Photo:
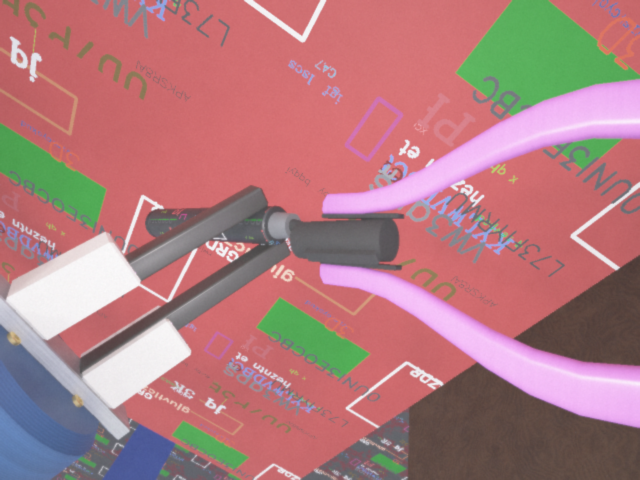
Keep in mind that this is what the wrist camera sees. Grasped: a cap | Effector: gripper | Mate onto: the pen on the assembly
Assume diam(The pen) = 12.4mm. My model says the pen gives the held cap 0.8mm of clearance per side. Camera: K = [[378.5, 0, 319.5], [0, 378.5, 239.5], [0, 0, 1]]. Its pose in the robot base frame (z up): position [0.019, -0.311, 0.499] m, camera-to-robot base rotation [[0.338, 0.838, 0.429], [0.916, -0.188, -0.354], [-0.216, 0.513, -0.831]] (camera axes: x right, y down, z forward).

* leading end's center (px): (301, 240)
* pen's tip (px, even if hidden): (304, 226)
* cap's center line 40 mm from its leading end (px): (385, 240)
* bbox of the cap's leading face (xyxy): [289, 221, 313, 258]
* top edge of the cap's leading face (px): (301, 221)
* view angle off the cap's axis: 49°
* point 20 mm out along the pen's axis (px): (342, 226)
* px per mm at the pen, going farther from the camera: 1.5
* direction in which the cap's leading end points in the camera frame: [-0.79, 0.00, 0.61]
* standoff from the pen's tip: 1 mm
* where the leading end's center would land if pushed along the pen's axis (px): (299, 240)
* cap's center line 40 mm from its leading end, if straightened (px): (385, 244)
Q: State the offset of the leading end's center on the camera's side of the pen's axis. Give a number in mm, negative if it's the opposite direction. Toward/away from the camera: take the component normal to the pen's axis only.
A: +3
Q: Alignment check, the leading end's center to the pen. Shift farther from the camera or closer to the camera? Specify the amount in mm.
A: farther, 3 mm
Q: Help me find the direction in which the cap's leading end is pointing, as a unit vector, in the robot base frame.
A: [0.00, -0.94, -0.34]
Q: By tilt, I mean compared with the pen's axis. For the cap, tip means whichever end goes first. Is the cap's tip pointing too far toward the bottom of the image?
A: Yes
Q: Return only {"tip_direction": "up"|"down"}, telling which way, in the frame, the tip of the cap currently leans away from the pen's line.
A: {"tip_direction": "down"}
